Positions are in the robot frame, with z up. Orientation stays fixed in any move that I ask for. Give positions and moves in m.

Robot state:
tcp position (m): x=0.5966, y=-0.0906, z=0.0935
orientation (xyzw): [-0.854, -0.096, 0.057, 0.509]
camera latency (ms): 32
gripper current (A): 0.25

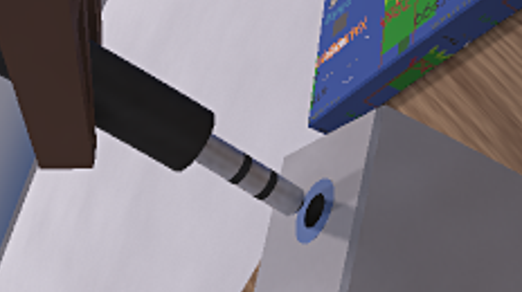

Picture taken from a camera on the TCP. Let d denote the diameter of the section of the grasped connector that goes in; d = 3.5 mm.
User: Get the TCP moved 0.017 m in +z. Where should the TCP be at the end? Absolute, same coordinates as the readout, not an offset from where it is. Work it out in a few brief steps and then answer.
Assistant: Now at x=0.5966, y=-0.0906, z=0.0935
Move by x=0.0000, y=0.0000, z=0.0170
x: 0.5966 + 0.0000 = 0.5966
y: -0.0906 + 0.0000 = -0.0906
z: 0.0935 + 0.0170 = 0.1105
Final answer: x=0.5966, y=-0.0906, z=0.1105

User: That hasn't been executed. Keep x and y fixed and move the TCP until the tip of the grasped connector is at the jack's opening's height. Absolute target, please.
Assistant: x=0.5966, y=-0.0906, z=0.0920
